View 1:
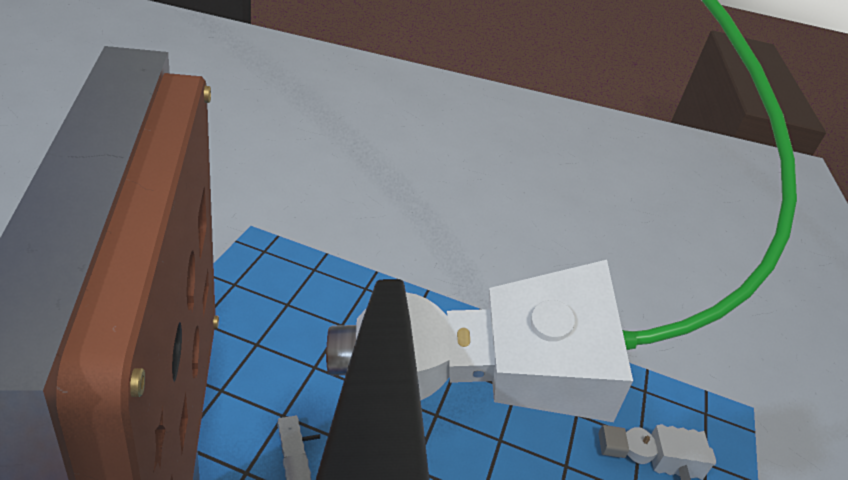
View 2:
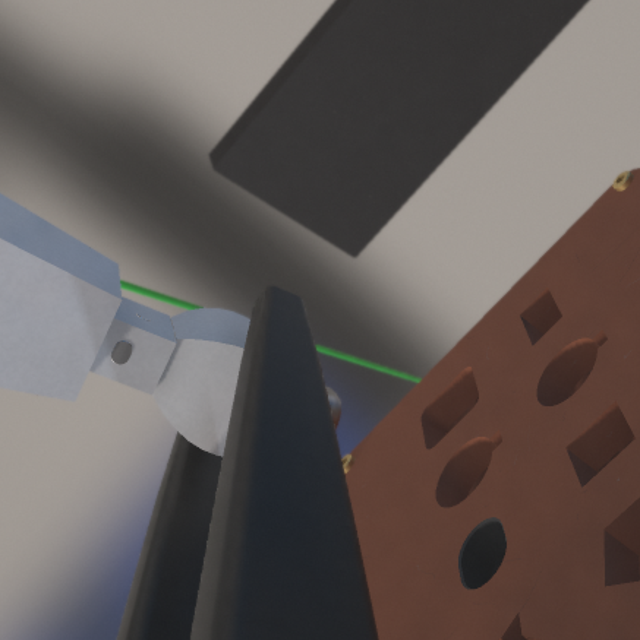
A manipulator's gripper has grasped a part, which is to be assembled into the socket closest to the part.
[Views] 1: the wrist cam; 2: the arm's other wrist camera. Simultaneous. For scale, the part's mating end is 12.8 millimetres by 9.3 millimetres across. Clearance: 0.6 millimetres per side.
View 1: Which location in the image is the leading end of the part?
[329, 350]

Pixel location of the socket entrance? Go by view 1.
[177, 351]

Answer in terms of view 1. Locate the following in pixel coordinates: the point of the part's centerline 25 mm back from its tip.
[428, 347]

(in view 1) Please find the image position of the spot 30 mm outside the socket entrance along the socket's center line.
[305, 353]

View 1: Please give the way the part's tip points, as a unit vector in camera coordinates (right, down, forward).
[-1.00, 0.04, 0.02]

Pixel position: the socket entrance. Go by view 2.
[481, 552]

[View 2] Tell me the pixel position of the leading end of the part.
[326, 419]

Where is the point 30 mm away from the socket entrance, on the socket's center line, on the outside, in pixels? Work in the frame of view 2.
[347, 454]

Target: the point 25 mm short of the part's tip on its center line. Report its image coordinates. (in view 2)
[189, 365]

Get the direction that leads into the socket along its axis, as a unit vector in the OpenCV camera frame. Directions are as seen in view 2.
[0.78, 0.60, 0.19]

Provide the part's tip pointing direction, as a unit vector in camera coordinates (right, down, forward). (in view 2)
[0.89, 0.39, 0.24]

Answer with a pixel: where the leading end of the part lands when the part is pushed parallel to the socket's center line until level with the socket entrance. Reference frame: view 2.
[486, 536]

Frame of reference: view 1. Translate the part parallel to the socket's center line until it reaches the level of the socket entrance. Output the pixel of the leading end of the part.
[179, 348]

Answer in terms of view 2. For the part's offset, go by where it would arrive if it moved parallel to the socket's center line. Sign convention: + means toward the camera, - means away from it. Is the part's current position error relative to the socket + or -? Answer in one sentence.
The error is -.

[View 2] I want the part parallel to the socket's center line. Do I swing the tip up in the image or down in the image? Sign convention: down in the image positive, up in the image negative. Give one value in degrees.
14

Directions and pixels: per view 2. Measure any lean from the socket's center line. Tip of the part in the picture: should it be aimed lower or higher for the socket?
lower

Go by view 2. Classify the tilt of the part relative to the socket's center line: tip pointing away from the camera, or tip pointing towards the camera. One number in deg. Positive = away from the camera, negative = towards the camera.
1

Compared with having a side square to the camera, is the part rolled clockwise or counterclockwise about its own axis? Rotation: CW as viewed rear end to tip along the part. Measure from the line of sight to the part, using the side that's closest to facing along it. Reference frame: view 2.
clockwise

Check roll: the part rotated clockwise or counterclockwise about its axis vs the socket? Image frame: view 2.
counterclockwise

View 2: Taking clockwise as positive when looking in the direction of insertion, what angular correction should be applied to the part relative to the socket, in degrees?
14°

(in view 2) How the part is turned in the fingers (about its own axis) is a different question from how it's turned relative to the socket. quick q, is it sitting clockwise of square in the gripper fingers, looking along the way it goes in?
no
